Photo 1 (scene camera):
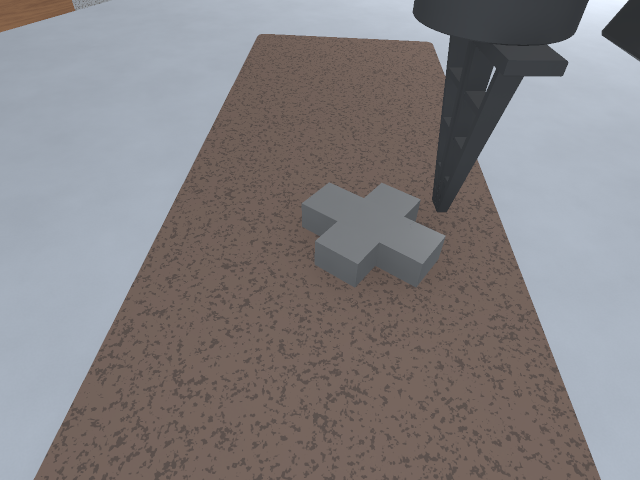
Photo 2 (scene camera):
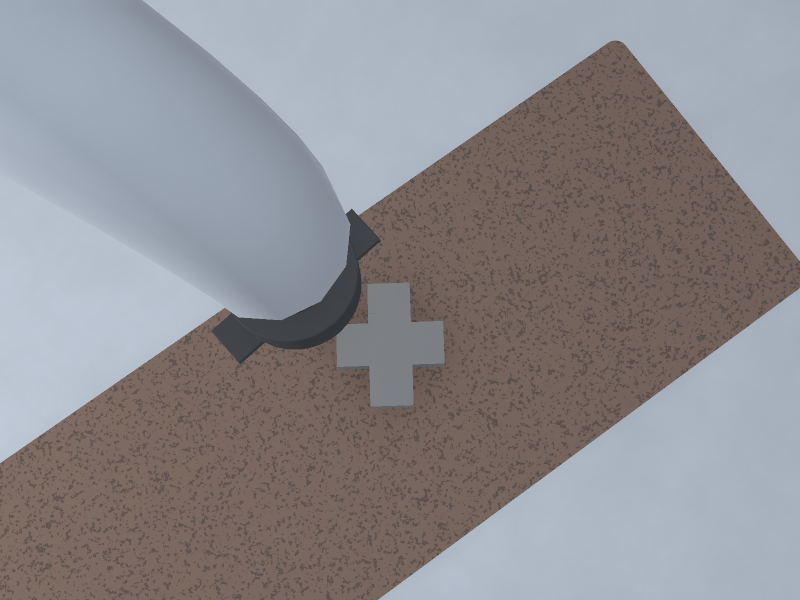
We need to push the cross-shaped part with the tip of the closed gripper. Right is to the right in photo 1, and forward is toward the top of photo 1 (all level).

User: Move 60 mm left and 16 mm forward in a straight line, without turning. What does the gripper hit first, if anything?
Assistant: The cross-shaped part
